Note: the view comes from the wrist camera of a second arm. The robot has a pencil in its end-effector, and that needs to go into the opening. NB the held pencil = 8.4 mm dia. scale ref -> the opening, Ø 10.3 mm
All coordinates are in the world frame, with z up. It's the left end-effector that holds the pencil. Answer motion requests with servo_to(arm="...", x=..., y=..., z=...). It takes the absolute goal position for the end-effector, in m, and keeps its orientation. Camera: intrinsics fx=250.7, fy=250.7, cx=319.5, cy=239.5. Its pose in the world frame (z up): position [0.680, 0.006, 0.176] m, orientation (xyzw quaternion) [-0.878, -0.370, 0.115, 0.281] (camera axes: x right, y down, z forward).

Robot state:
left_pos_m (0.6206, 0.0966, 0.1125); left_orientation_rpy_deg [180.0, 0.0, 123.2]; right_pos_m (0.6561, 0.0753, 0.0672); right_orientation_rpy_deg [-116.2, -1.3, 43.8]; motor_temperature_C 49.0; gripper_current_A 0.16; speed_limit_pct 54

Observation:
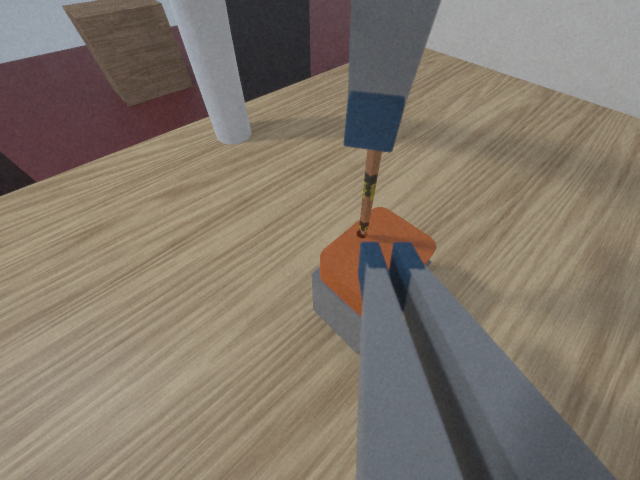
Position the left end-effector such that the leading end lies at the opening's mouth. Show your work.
Now at (0.6206, 0.0966, 0.1125)
Move by (-0.0016, 0.0009, -0.0003)
x: 0.6206 - 0.0016 = 0.6190
y: 0.0966 + 0.0009 = 0.0975
z: 0.1125 - 0.0003 = 0.1122
Answer: servo_to(arm="left", x=0.6190, y=0.0975, z=0.1122)
